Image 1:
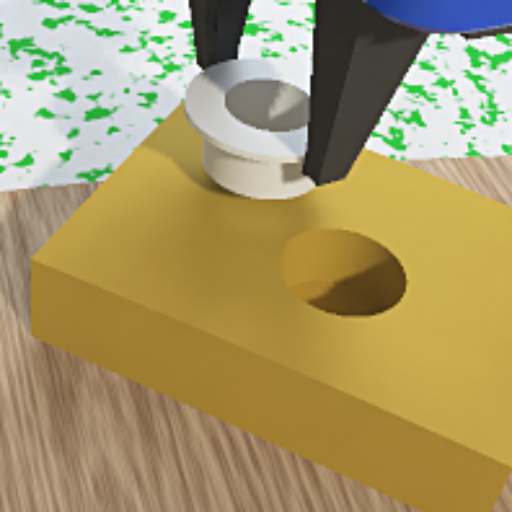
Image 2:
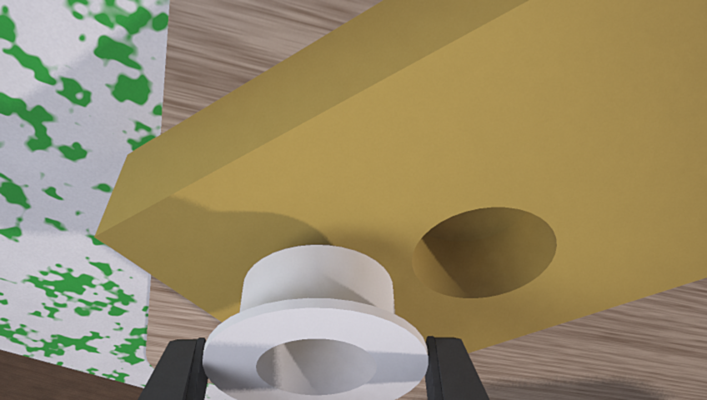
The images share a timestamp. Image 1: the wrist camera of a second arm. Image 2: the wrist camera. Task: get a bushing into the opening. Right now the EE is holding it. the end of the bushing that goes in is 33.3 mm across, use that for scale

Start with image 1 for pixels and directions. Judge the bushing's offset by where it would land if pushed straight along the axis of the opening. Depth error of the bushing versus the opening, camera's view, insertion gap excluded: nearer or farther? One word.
farther
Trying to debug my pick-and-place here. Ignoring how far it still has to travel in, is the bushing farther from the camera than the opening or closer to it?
Farther
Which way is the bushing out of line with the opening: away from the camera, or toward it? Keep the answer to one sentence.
It is out of line away from the camera.
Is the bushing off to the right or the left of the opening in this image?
The left
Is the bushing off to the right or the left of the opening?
It's off to the left.
